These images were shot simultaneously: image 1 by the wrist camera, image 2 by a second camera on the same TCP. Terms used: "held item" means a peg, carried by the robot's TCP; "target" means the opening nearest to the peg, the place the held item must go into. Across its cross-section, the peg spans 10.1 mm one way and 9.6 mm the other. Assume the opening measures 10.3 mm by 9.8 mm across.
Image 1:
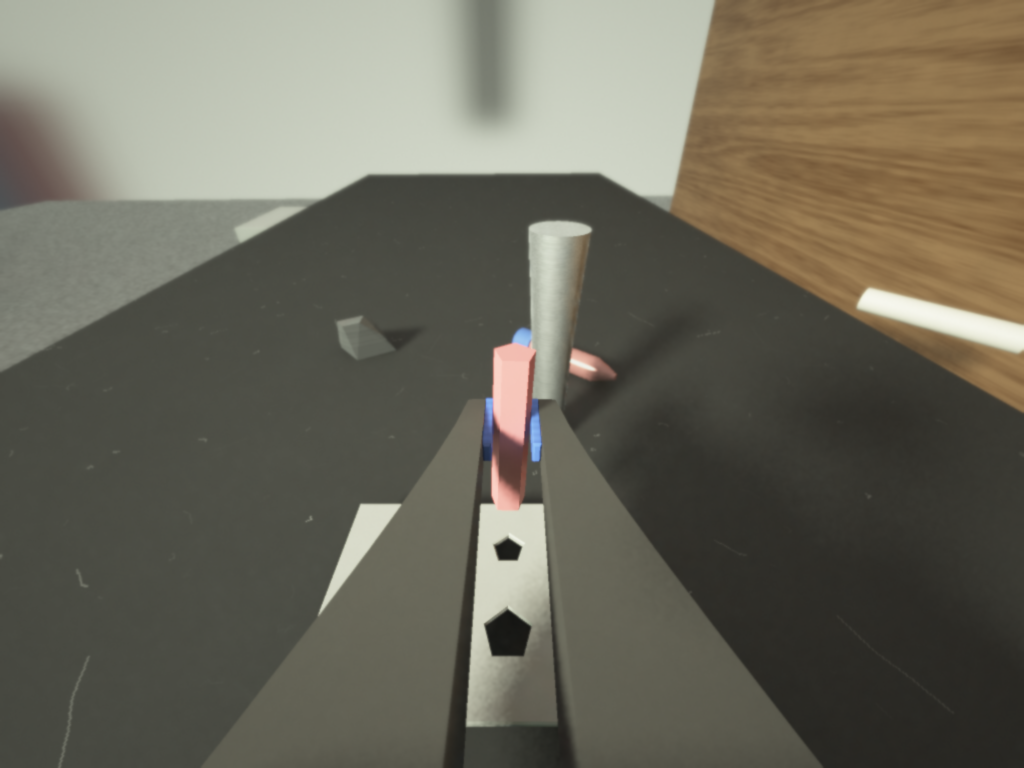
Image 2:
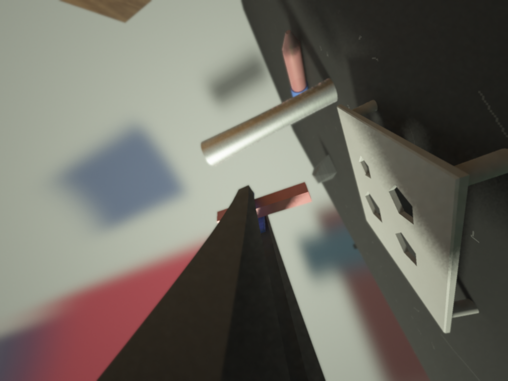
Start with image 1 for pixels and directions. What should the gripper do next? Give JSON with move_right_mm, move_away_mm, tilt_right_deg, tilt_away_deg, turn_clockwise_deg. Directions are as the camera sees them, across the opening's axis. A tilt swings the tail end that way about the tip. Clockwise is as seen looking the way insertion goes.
{"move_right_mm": 0.0, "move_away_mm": 1.1, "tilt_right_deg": -2, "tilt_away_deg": -3, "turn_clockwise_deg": 0}
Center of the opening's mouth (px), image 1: (508, 548)
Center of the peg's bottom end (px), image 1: (508, 499)
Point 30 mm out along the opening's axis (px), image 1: (508, 490)
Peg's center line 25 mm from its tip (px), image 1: (511, 434)
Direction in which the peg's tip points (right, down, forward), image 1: [-0.04, 0.85, 0.53]
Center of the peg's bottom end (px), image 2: (308, 191)
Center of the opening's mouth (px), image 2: (364, 167)
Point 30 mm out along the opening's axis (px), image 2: (302, 192)
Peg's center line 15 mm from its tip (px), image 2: (279, 200)
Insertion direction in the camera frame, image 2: [0.89, -0.38, -0.26]
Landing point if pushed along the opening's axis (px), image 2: (365, 168)
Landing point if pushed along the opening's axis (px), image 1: (508, 550)
